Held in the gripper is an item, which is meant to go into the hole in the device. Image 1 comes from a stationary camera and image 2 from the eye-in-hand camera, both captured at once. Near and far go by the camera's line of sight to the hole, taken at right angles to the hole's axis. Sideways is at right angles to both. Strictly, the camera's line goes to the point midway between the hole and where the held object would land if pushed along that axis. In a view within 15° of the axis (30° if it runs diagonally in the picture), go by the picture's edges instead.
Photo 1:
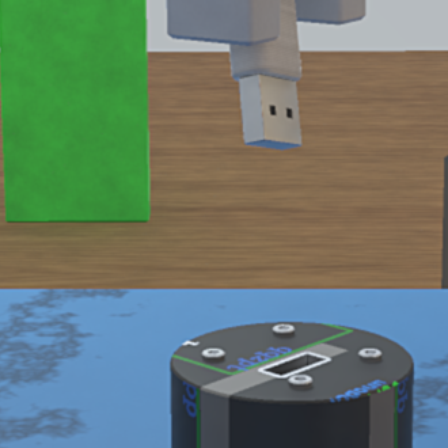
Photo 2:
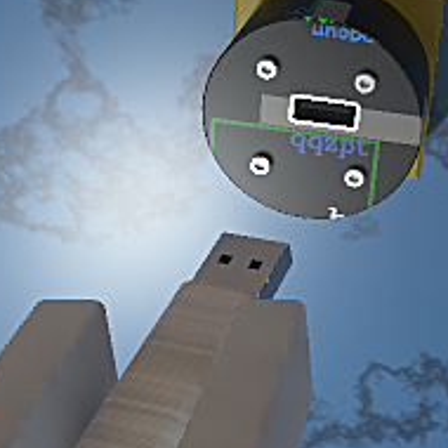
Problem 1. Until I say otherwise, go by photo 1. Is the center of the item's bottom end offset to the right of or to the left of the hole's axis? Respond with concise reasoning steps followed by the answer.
Tip at (273, 145), hole at (294, 364)
Gap along the axis ≈ 37.8 mm
Pushed straight in, it lands at (273, 348)
Its miss has a component of 20.8 px left
Scale that way ≈ 5.57 px/mm
Offset = 20.8 / 5.57 = 3.7 mm
Answer: left
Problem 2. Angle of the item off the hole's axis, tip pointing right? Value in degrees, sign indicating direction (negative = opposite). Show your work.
Tip at (273, 145)
10 mm back along its center line: (268, 90)
If it were straight, that would be at (273, 89)
The difference has a component of 5.2 px left
At about 5.66 px/mm, that's 5.2 / 5.66 = 0.9 mm
Its rear end leans asin(0.9 / 10) = 5° that way, so its tip points right
Answer: 5
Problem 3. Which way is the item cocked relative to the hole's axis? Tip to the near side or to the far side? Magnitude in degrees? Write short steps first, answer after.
If it were straight, the item would be seen about 78° from end-on
It's seen about 99° from end-on
Its rear end leans 99 - 78 = 21° to the far side, so its tip points to the near side
Answer: near side, 21°
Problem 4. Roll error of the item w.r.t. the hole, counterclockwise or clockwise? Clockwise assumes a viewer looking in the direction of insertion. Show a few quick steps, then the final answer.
Across its tip, its midline runs from (263, 147) to (284, 143)
Matched to the hole, that would run from (264, 147) to (282, 143)
So it's rolled about 9° counterclockwise
Answer: counterclockwise
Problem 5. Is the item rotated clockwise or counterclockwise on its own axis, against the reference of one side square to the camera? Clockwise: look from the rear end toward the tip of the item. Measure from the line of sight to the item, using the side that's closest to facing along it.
clockwise
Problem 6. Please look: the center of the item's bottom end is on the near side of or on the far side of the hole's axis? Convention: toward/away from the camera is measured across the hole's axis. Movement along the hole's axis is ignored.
far side
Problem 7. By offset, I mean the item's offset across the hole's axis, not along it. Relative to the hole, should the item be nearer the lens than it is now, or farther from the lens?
Nearer
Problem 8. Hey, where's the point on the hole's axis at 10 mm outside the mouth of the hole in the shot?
(294, 310)
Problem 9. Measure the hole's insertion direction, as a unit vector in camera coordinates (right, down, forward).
[0.01, 0.97, 0.23]
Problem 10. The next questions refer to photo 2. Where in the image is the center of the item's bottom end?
(258, 246)
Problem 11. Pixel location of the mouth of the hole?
(324, 112)
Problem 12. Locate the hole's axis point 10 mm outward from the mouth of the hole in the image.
(316, 133)
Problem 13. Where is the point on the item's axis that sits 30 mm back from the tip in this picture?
(167, 396)
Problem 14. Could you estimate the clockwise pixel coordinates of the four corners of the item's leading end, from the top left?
(222, 231), (289, 242), (294, 261), (228, 249)
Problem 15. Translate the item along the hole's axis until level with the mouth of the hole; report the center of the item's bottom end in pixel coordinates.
(299, 149)
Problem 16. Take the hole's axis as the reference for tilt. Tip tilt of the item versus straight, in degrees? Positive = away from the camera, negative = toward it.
-21°
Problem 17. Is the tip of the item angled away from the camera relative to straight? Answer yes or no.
no
